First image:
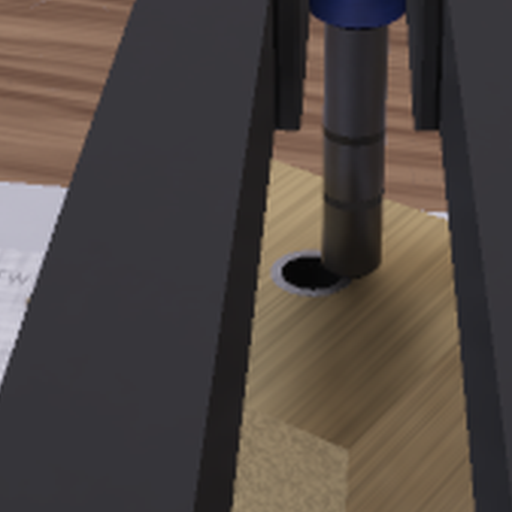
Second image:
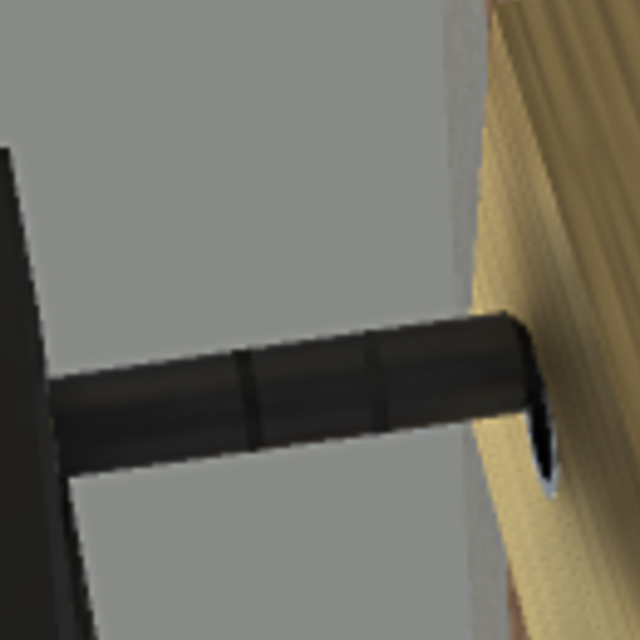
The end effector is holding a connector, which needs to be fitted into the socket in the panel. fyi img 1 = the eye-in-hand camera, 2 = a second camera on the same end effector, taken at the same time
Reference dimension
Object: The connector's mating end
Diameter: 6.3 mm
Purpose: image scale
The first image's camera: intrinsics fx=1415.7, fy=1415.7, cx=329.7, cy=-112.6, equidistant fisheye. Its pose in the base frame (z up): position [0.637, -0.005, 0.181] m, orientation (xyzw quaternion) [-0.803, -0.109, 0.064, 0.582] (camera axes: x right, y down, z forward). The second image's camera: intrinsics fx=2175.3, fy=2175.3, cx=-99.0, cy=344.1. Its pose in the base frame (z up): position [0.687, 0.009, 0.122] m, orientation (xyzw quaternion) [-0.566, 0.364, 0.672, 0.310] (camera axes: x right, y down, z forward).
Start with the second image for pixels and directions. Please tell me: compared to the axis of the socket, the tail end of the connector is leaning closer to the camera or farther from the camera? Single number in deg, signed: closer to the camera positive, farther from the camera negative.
-0.6

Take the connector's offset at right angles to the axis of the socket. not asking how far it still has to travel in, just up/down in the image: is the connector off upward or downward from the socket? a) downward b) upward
b
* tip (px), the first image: (351, 267)
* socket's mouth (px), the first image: (312, 272)
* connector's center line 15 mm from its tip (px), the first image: (354, 144)
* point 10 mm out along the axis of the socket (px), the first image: (313, 192)
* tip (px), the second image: (529, 360)
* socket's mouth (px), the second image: (540, 428)
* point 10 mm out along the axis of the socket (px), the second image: (374, 450)
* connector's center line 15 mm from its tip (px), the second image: (280, 395)
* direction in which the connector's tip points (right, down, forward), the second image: [0.98, -0.15, -0.11]
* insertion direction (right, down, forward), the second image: [0.99, -0.14, -0.10]
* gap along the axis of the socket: 0 mm
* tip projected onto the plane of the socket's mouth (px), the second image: (532, 359)
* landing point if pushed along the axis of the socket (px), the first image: (351, 269)
